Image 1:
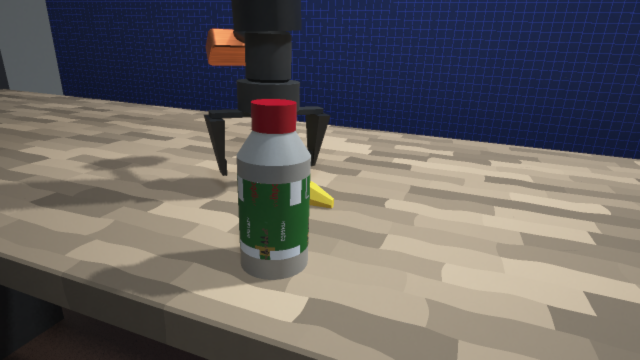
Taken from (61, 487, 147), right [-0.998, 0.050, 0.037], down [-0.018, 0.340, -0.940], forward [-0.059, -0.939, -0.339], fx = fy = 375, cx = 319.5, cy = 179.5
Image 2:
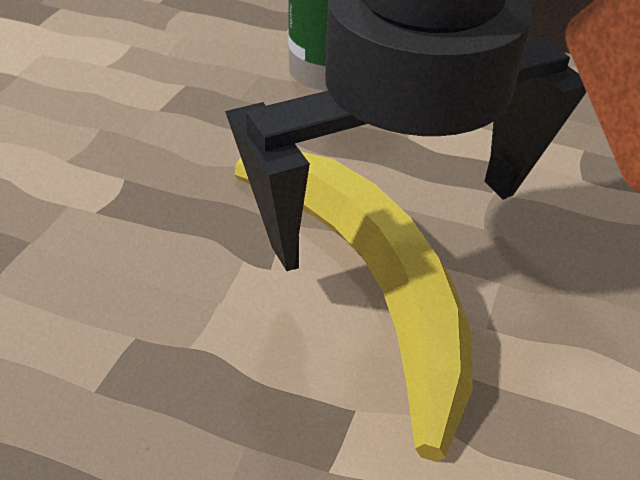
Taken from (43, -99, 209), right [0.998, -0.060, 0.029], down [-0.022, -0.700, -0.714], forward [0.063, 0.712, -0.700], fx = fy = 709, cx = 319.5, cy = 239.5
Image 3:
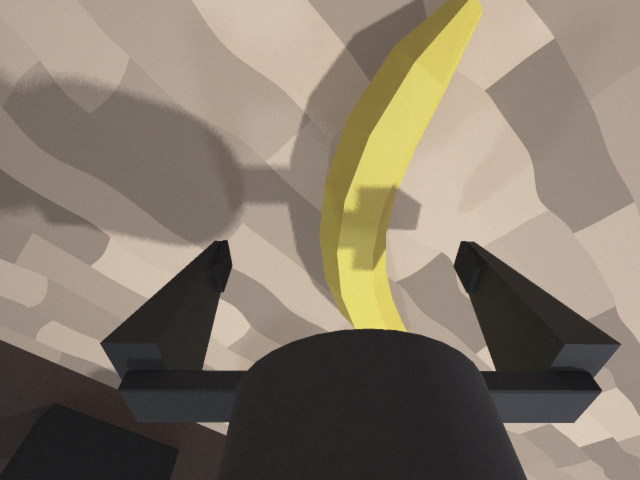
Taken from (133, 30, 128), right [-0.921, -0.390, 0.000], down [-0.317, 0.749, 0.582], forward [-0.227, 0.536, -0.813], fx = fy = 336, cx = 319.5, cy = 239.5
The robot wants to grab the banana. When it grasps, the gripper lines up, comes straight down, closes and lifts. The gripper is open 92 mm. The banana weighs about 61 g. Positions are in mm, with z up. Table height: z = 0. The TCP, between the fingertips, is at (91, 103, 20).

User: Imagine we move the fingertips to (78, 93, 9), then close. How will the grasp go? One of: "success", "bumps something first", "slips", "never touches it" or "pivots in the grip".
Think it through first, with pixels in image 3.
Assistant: Open fingertips: (272, 230) and (489, 230)
Their height above the table: 9 mm
Way in: clear.
The fingers overlap it by 15 mm from their tips.
Width at the pads: 28 mm
Once gripped, the pads press on it head-on.
Weight: about 61 g
Center of mass: (371, 233), 8 mm horizontally from the middle of where it's gripped
The pads can hold that.
Answer: success
